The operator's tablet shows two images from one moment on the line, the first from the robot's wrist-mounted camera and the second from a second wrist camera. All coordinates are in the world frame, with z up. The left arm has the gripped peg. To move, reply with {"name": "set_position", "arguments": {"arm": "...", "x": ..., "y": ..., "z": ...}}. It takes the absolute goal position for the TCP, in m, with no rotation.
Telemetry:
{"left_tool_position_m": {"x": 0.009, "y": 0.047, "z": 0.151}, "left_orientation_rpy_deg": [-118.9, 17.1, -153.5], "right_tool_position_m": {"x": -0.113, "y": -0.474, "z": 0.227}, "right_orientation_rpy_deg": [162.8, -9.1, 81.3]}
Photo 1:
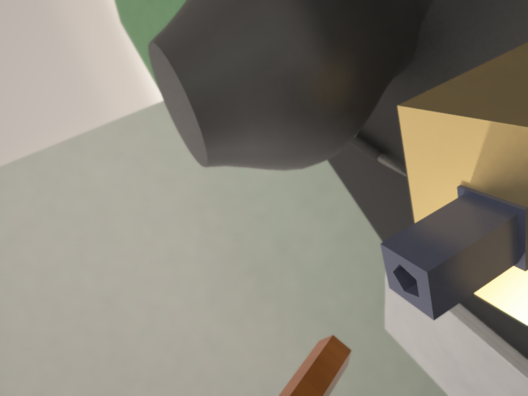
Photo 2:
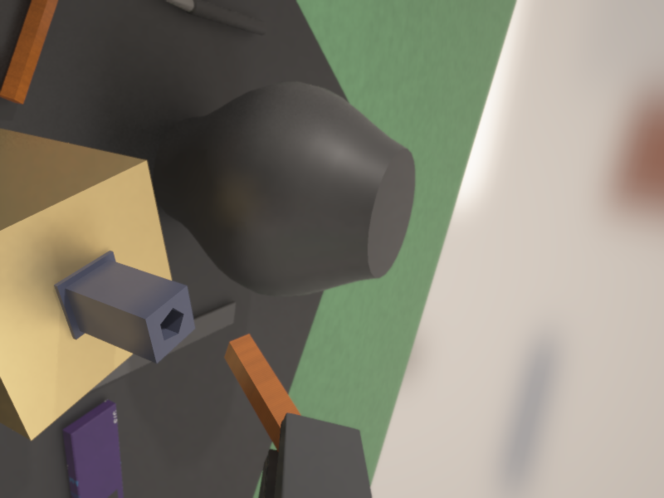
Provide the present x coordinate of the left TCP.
0.009
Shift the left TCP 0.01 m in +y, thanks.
{"name": "set_position", "arguments": {"arm": "left", "x": 0.009, "y": 0.057, "z": 0.151}}
